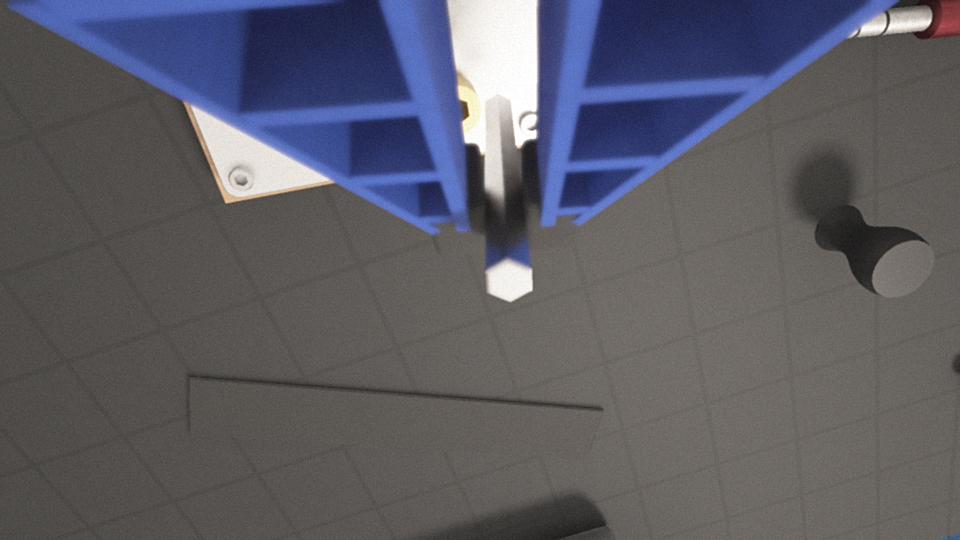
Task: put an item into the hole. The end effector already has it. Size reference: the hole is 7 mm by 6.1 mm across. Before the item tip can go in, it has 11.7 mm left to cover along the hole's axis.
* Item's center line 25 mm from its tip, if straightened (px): [519, 153]

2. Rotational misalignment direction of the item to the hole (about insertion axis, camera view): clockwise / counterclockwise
clockwise

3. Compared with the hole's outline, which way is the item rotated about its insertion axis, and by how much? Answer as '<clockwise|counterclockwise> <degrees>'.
clockwise 4
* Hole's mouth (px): [456, 111]
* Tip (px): [498, 107]

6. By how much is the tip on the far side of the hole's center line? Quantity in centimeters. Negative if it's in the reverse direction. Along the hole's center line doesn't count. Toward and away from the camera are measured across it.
-0.15

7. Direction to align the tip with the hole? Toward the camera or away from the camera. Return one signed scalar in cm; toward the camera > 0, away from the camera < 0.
-0.15

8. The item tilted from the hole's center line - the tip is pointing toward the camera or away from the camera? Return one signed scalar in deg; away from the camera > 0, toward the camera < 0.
3

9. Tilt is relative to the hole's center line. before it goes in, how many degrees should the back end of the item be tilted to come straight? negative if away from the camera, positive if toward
-3°
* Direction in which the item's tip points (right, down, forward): [0.00, -0.54, 0.84]

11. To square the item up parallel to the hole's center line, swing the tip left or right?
Left

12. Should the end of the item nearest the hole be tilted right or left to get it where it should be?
left
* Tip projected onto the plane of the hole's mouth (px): [490, 90]
